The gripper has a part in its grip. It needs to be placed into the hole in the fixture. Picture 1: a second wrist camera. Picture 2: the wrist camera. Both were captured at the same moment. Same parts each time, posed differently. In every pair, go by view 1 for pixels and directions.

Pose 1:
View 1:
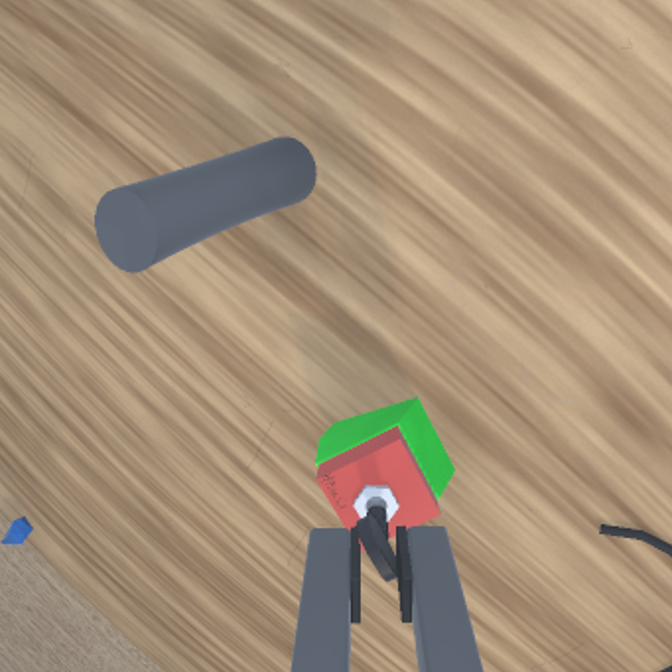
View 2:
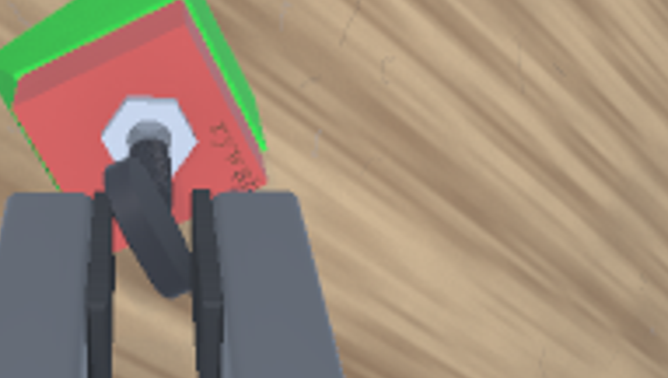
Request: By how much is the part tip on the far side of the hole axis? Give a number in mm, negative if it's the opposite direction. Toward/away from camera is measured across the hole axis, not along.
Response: 0.0
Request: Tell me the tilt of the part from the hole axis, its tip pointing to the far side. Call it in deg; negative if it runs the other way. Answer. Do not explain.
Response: 0
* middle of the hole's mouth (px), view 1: [376, 506]
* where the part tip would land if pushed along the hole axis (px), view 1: [376, 506]
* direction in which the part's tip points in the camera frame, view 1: [0.01, -0.27, 0.96]

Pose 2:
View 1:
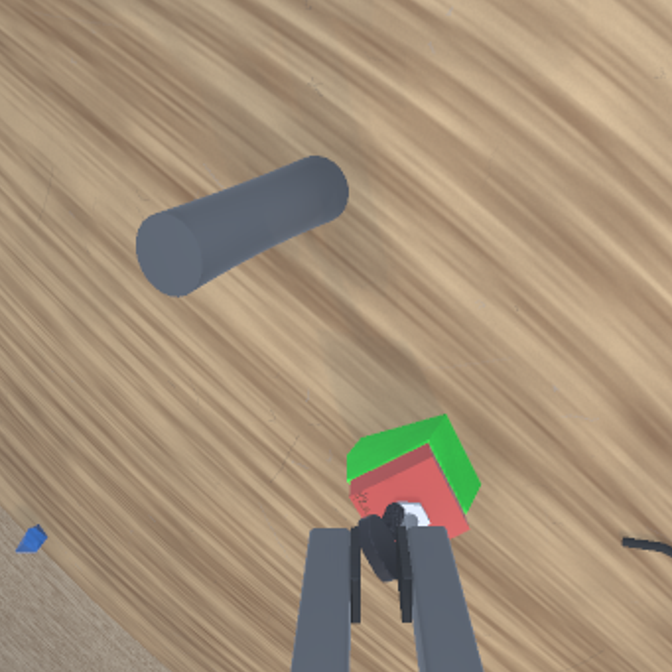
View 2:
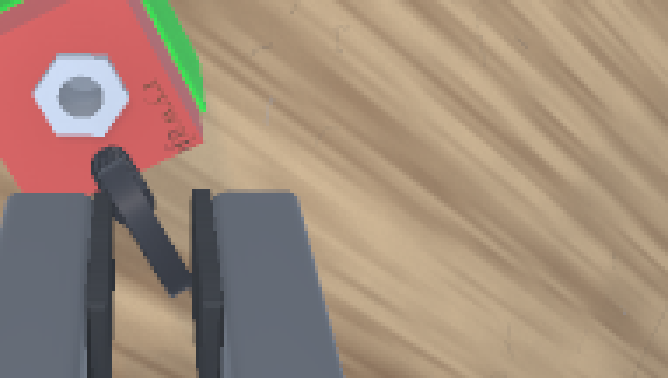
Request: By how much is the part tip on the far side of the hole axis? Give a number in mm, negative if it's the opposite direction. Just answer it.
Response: -7.8
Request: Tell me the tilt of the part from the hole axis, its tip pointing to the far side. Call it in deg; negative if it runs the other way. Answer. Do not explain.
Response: -1
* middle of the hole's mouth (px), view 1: [407, 522]
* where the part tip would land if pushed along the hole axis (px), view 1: [394, 501]
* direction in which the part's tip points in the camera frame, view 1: [0.25, -0.31, 0.92]
